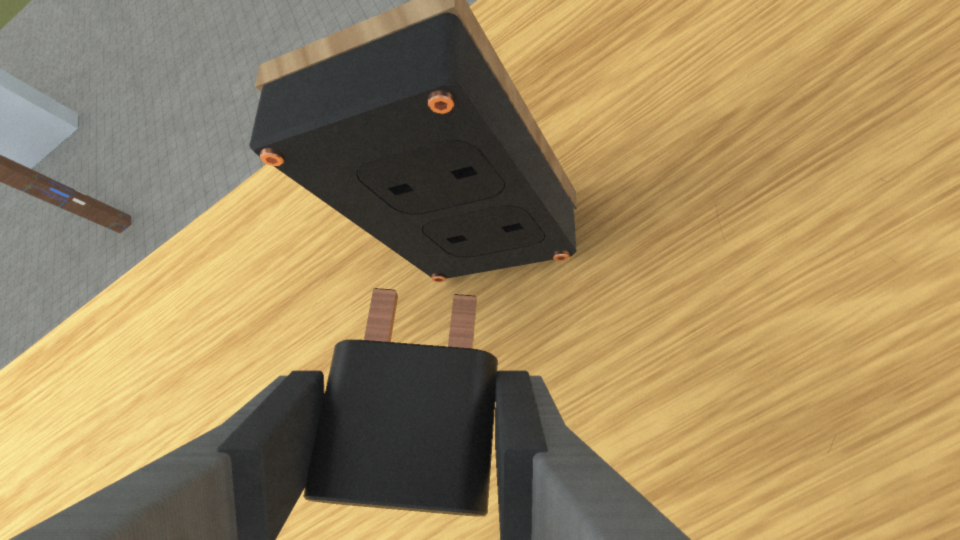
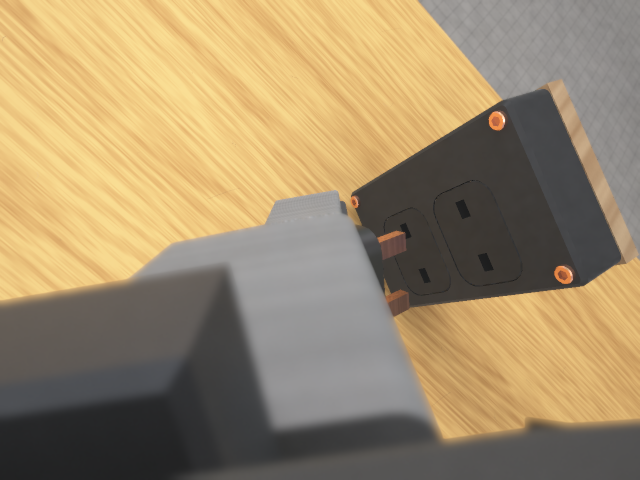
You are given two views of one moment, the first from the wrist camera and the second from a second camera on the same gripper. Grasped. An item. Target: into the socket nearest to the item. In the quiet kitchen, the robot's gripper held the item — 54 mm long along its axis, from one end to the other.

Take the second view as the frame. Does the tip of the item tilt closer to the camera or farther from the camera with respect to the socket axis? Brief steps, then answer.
If it were straight, the item would be seen about 54° from end-on
It's seen about 50° from end-on
Its back end leans 54 - 50 = 4° closer to the camera, so its tip points farther from the camera
Answer: Farther
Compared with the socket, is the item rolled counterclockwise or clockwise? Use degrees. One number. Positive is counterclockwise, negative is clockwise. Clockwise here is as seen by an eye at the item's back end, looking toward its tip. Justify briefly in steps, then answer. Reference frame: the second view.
Across its tip, its midline runs from [402, 231] to [406, 306]
Matched to the socket, that would run from [389, 231] to [419, 308]
So it's rolled about 25° clockwise
Answer: -25
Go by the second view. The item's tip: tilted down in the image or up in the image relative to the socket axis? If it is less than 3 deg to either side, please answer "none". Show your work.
Tip at [404, 270]
10 mm back along its center line: [383, 279]
If it were straight, that would be at [382, 280]
The difference has a component of 1.0 px up in the image
At about 3.01 px/mm, that's 1.0 / 3.01 = 0.3 mm
Its back end leans asin(0.3 / 10) = 2° that way, so its tip points down in the image
Answer: none
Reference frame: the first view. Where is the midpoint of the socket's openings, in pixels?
[431, 181]
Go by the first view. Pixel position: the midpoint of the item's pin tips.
[425, 294]
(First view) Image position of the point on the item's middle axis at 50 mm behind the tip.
[398, 489]
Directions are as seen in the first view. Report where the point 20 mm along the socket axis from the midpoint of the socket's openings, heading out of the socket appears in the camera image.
[428, 240]
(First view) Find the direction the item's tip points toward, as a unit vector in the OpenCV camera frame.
[0.08, -0.89, 0.44]
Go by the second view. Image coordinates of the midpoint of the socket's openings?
[474, 235]
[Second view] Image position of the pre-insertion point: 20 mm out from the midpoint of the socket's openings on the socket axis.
[437, 253]
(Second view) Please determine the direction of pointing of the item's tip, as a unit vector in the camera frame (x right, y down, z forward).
[0.80, -0.27, 0.53]
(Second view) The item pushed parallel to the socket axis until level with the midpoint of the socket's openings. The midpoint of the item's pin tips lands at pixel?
[474, 235]
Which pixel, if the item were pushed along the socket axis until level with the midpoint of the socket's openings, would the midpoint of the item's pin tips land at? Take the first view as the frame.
[431, 181]
